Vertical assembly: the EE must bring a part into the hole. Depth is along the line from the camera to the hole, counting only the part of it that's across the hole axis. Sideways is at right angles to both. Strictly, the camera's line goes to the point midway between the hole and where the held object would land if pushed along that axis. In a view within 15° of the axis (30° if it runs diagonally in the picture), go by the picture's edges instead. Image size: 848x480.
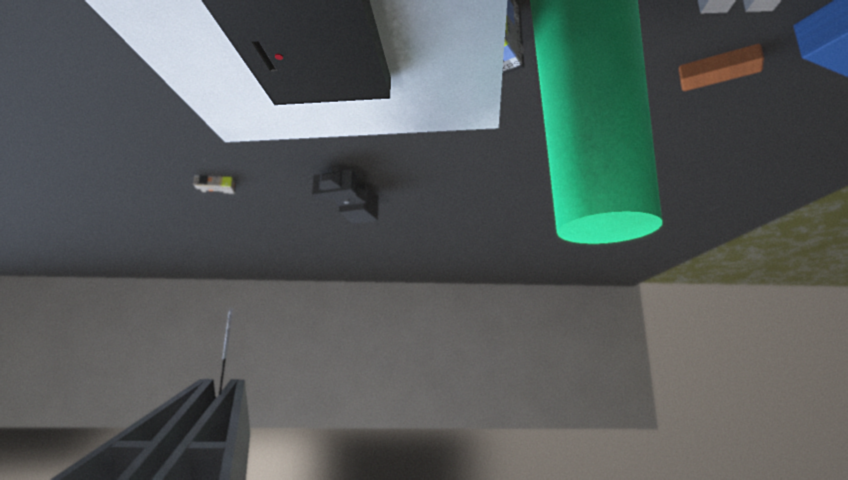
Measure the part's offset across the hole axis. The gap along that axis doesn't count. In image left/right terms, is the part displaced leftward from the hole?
Yes
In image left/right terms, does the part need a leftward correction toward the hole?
No
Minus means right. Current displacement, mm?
1 mm
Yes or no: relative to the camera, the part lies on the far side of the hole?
No
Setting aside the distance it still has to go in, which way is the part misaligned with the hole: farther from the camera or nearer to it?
Nearer
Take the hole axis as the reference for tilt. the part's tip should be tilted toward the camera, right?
no
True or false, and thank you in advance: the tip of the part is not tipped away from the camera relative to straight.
True
